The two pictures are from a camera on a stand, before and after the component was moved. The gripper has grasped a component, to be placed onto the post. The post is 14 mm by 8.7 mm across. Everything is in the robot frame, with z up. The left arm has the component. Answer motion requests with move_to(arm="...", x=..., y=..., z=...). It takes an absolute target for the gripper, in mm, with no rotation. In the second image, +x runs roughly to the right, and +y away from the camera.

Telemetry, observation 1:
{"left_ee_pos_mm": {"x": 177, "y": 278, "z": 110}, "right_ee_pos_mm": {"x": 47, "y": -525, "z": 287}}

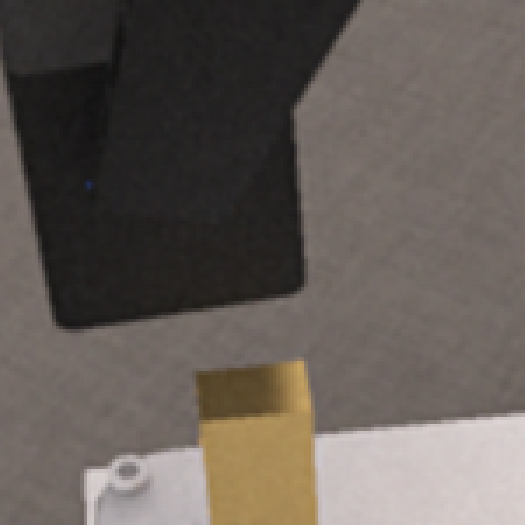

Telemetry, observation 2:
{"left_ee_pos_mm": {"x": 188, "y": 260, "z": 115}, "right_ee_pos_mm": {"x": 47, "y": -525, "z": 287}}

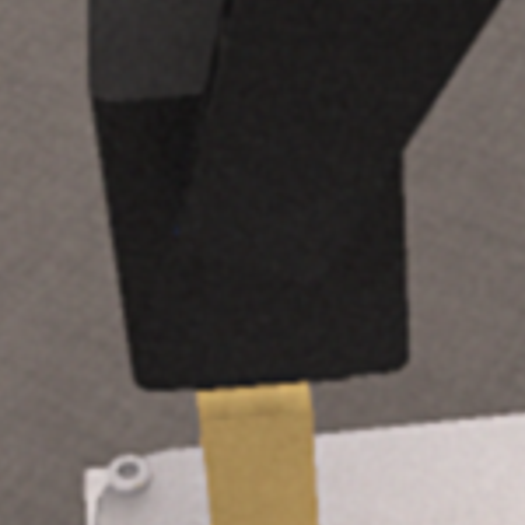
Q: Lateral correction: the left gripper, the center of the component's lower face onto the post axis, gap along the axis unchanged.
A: move_to(arm="left", x=186, y=260, z=115)
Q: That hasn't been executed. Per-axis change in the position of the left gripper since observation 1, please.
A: {"x": 11, "y": -18, "z": 5}
